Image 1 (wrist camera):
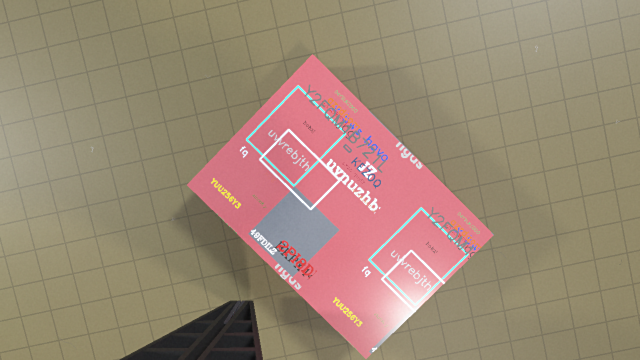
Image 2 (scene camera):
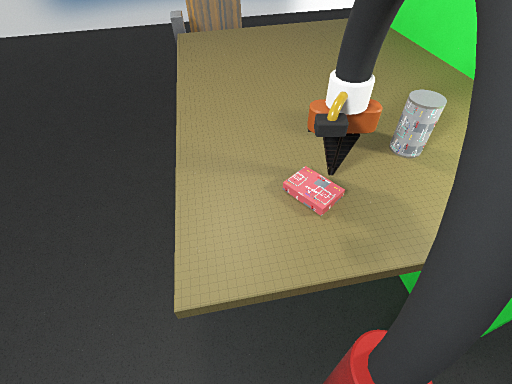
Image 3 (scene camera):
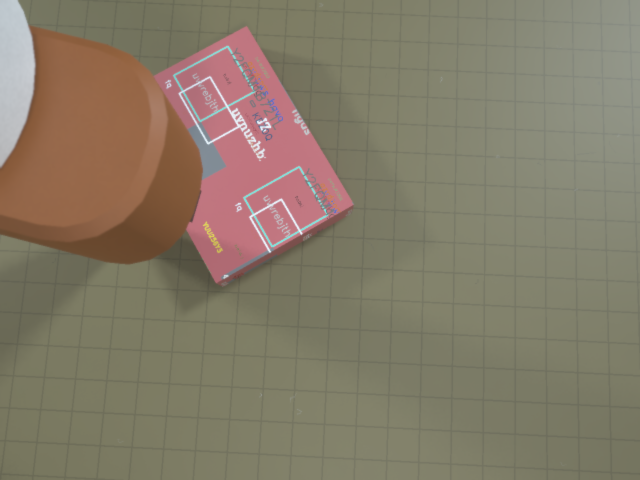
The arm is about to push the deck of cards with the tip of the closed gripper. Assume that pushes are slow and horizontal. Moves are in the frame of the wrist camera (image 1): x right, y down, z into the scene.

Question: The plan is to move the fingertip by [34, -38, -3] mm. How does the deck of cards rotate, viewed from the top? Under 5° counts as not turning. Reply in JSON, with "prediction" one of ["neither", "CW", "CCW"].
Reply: {"prediction": "neither"}

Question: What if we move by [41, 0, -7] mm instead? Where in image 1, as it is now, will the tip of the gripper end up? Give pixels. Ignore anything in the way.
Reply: [344, 320]

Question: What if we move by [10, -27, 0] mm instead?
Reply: [266, 244]

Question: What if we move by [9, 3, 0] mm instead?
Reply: [263, 321]
